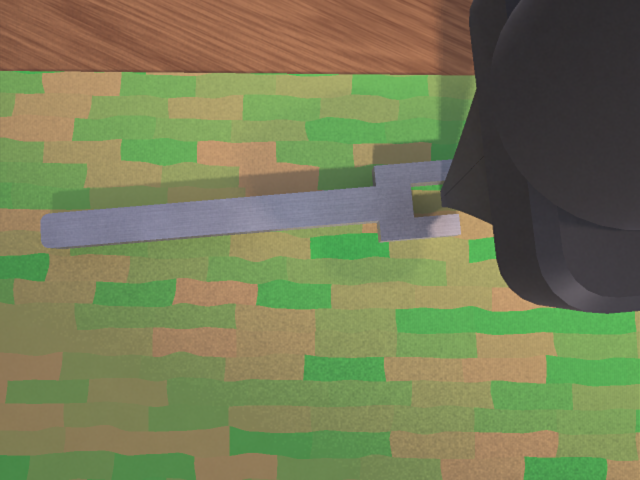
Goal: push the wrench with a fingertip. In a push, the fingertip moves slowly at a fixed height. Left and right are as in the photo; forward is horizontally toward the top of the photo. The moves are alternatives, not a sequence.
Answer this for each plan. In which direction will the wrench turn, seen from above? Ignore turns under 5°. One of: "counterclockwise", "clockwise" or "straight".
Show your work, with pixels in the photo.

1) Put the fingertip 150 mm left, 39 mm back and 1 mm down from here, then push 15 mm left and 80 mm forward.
Center of mass: (270, 213)
Path: (192, 264) to (170, 132)
Looking along the push, its line passes 51 mm left of the center of mass.
Pushing on the left turns it clockwise.
Answer: clockwise

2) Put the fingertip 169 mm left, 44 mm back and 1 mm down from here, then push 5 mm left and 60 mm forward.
Center of mass: (270, 213)
Path: (159, 273) to (153, 172)
Looking along the push, its line passes 68 mm left of the center of mass.
Pushing on the left turns it clockwise.
Answer: clockwise

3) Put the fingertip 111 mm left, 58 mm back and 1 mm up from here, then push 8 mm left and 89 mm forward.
Center of mass: (270, 213)
Path: (257, 298) to (246, 148)
Looking along the push, its line passes 11 mm left of the center of mass.
Pushing on the left turns it clockwise.
Answer: clockwise

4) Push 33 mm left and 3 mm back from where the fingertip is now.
Center of mass: (270, 213)
Path: (444, 199) to (388, 203)
The line of the push goes through the center of mass.
That leaves almost no lever to turn it.
Answer: straight

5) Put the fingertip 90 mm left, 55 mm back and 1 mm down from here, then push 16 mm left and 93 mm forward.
Center of mass: (270, 213)
Path: (292, 291) to (266, 136)
Looking along the push, its line passes 5 mm right of the center of mass.
Pushing on the right turns it counterclockwise.
Answer: counterclockwise

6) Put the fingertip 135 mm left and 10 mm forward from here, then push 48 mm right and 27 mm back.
Center of mass: (270, 213)
Path: (218, 182) to (298, 227)
Looking along the push, its line passes 1 mm left of the center of mass.
That leaves almost no lever to turn it.
Answer: straight

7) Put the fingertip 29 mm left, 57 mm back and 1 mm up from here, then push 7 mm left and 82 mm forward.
Center of mass: (270, 213)
Path: (397, 295) to (384, 157)
Looking along the push, its line passes 71 mm right of the center of mass.
Pushing on the right turns it counterclockwise.
Answer: counterclockwise

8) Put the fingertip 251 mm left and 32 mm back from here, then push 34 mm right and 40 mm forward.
Center of mass: (270, 213)
Path: (20, 252) to (80, 185)
Looking along the push, its line passes 98 mm left of the center of mass.
Pushing on the left turns it clockwise.
Answer: clockwise
